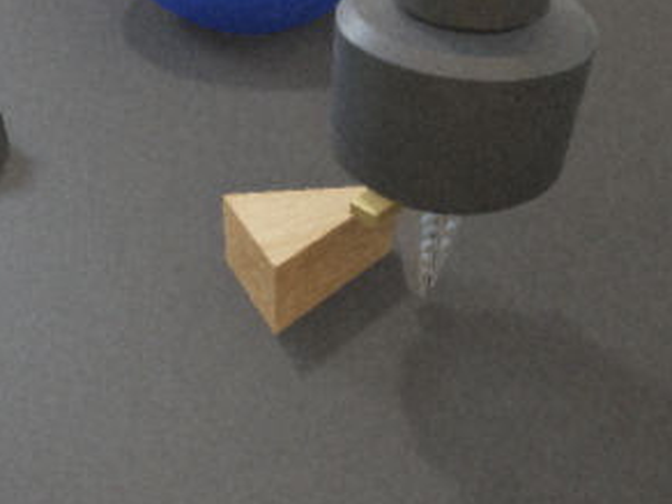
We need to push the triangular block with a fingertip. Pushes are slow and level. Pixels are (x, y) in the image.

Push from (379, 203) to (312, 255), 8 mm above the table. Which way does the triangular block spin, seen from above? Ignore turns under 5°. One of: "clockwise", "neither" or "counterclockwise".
clockwise
